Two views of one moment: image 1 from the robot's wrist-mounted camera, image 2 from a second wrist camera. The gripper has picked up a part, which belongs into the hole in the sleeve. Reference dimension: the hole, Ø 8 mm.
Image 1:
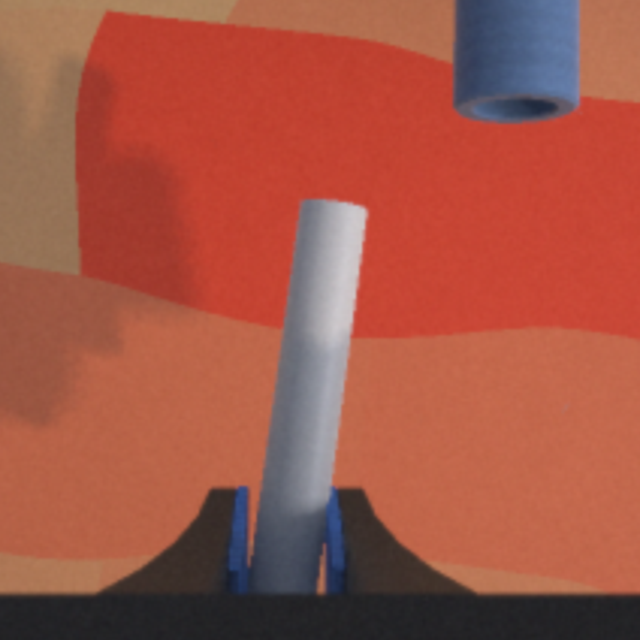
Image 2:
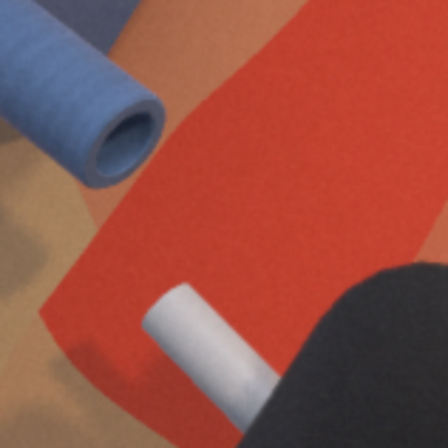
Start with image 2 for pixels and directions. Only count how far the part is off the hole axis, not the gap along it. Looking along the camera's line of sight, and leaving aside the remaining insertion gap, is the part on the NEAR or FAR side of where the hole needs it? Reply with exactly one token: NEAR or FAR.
FAR
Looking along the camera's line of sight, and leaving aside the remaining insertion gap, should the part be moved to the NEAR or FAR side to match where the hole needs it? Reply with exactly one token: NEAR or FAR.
NEAR
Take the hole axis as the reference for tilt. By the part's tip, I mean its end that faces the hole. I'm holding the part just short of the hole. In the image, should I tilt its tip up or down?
Down
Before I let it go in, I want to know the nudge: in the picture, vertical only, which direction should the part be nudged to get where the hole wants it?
Up
